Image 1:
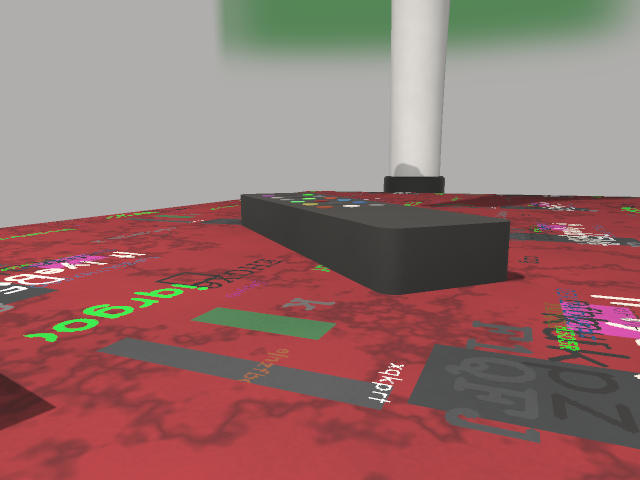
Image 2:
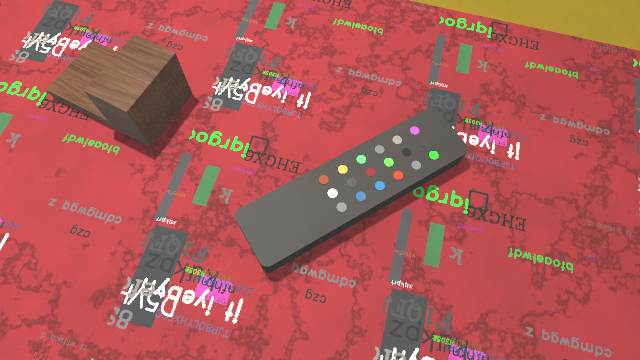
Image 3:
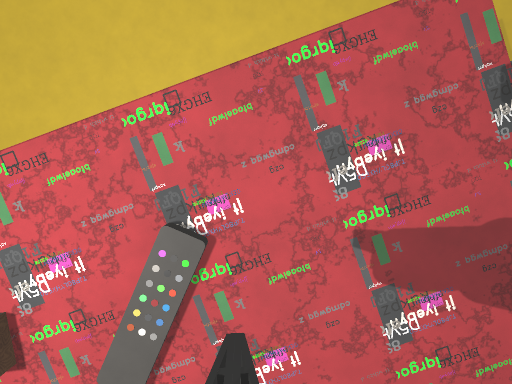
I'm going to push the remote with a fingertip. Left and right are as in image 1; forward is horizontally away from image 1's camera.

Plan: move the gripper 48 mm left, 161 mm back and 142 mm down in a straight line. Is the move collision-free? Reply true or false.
true
